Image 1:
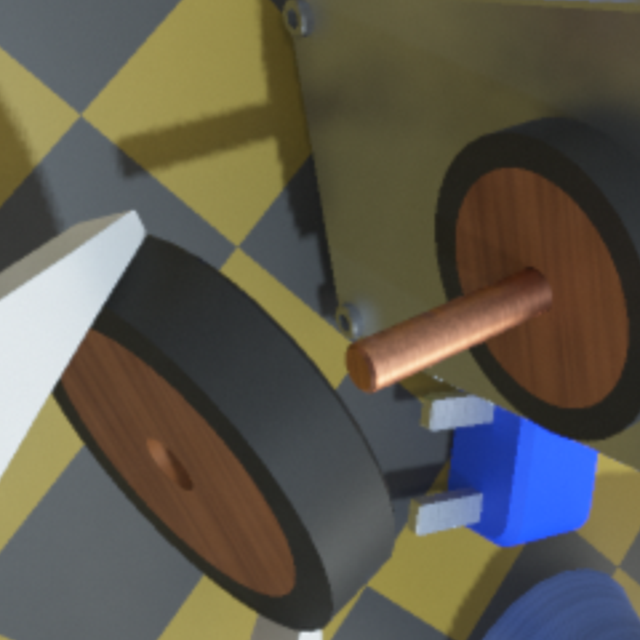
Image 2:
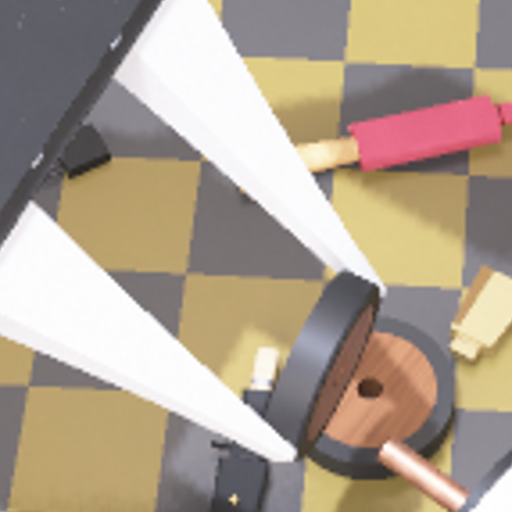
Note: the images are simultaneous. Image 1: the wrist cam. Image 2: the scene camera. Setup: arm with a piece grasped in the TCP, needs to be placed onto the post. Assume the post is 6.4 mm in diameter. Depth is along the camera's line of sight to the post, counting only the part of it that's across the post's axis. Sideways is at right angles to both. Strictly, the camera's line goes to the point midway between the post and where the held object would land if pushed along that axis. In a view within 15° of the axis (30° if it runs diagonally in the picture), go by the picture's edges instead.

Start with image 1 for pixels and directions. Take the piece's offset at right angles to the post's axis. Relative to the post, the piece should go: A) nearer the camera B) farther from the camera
B
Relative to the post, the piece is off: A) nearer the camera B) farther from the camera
A
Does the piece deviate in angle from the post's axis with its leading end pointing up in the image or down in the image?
Up
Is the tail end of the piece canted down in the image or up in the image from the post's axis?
Down
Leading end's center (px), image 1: (241, 405)
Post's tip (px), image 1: (357, 370)
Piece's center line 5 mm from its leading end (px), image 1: (203, 436)
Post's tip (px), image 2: (385, 447)
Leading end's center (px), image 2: (340, 374)
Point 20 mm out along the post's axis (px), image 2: (318, 398)
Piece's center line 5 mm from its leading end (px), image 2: (320, 365)
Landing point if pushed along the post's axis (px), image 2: (400, 417)
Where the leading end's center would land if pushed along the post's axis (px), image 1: (382, 343)
